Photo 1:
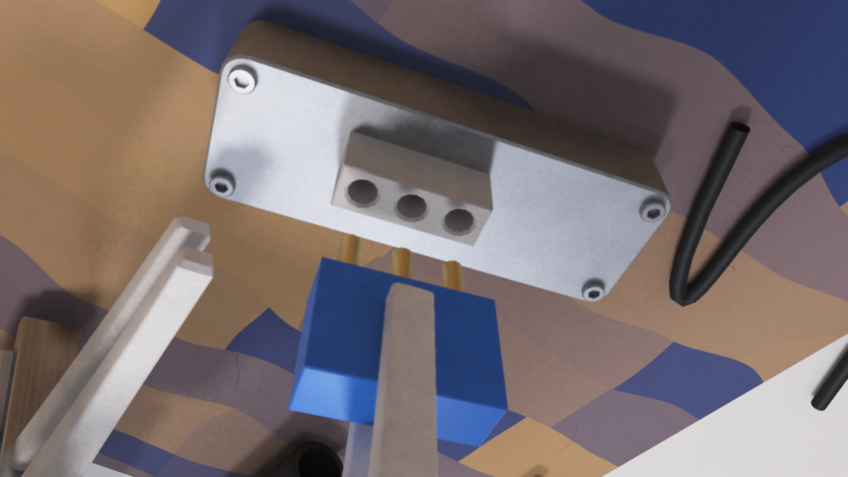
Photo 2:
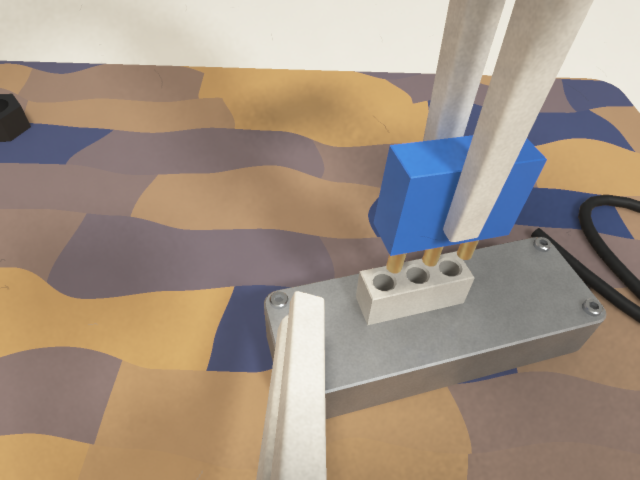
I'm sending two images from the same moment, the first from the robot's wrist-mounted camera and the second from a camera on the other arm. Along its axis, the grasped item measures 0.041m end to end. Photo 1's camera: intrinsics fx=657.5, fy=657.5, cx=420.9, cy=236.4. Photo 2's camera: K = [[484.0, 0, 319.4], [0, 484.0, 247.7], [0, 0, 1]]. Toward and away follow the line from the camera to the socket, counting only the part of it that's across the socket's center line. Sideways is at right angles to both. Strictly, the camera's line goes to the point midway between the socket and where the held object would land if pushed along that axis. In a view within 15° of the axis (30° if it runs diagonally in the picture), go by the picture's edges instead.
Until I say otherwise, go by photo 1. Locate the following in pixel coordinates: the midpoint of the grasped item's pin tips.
(402, 255)
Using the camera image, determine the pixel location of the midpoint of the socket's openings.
(411, 208)
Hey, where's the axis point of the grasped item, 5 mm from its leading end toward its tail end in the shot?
(401, 270)
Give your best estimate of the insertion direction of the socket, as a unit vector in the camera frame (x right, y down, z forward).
[0.03, -0.64, 0.77]
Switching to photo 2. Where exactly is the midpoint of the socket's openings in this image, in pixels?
(417, 273)
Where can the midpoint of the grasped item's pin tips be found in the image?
(429, 260)
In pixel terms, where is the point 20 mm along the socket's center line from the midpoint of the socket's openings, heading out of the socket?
(429, 232)
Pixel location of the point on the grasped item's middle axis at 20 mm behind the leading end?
(446, 213)
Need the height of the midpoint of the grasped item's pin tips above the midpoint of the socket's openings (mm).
11.9
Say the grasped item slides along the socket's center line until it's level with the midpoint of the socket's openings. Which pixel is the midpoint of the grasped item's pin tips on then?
(422, 284)
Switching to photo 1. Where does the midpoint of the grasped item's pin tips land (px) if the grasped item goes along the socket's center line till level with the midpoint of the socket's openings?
(404, 222)
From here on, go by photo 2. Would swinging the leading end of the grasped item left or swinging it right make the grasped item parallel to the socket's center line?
right
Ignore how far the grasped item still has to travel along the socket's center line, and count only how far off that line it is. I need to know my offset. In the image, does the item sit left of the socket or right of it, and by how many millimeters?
Right of it, 2.6 mm
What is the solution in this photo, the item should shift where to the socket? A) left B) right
A
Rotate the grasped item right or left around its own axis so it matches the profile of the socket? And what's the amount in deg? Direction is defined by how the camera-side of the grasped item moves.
0°
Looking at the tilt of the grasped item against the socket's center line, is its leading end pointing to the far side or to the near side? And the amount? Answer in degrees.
1° to the near side
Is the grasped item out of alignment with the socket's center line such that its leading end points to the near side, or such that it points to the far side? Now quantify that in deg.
1° to the near side
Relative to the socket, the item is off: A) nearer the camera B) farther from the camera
A
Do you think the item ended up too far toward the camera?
Yes
